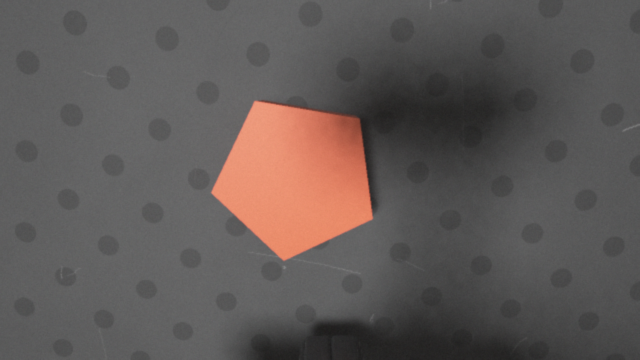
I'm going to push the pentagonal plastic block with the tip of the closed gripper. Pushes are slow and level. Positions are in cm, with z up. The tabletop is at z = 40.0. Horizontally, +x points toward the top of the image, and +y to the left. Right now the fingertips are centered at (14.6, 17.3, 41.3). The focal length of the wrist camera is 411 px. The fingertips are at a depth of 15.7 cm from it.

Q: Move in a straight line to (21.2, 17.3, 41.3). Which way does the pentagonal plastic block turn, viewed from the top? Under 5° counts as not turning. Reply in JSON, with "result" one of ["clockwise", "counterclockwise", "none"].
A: {"result": "counterclockwise"}

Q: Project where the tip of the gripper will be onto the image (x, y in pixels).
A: (332, 189)

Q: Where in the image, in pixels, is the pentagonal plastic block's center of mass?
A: (298, 175)
